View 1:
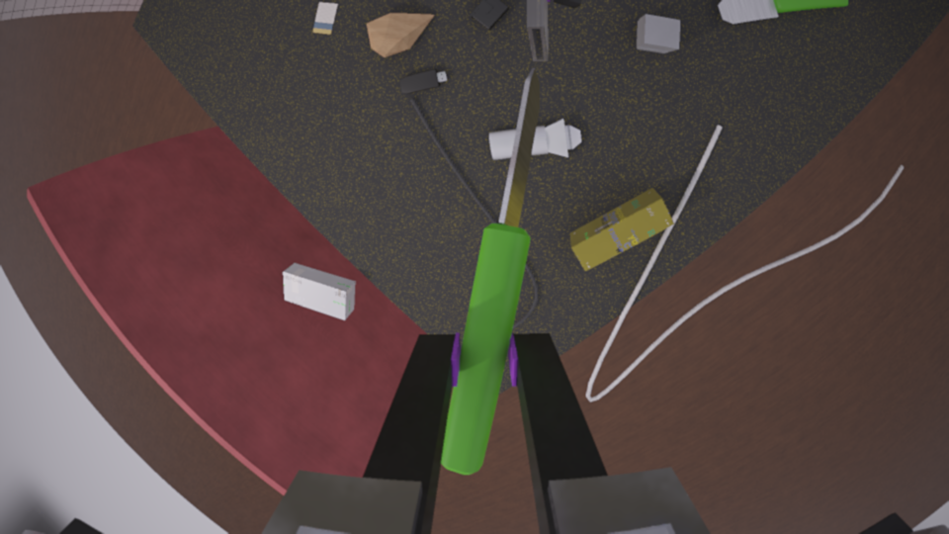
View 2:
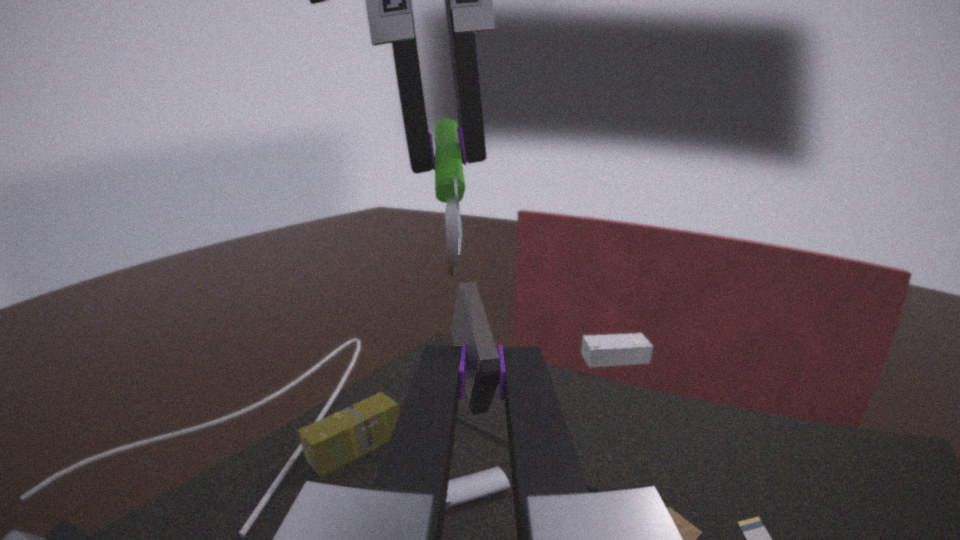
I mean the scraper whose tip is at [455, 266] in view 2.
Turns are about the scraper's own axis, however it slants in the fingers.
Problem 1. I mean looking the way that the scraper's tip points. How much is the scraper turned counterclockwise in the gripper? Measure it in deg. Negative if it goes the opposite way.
16
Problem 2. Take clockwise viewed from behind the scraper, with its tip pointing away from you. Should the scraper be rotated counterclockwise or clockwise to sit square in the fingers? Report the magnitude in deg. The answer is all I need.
clockwise, 16°
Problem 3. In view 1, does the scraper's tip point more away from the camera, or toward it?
away
